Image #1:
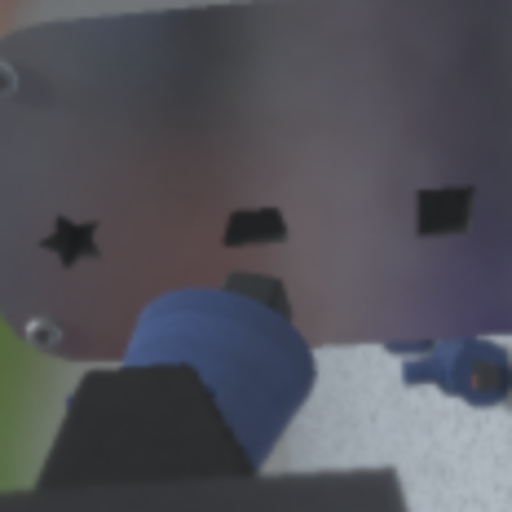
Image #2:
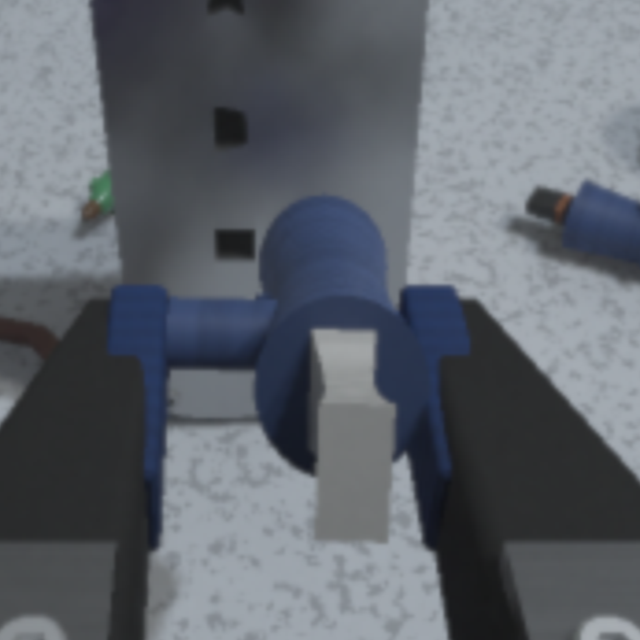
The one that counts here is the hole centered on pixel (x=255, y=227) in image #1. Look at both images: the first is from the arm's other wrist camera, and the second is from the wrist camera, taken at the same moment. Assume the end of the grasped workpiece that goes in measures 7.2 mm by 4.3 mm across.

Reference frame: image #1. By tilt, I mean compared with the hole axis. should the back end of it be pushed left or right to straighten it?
right

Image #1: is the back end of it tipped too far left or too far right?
left

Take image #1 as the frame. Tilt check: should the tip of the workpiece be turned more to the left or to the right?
left

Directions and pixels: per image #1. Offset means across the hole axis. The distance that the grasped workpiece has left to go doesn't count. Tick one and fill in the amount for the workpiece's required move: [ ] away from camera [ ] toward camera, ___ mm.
Away from camera, 10.4 mm

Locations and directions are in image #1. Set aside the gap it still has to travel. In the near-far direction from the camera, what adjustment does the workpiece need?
Move it farther from the camera.
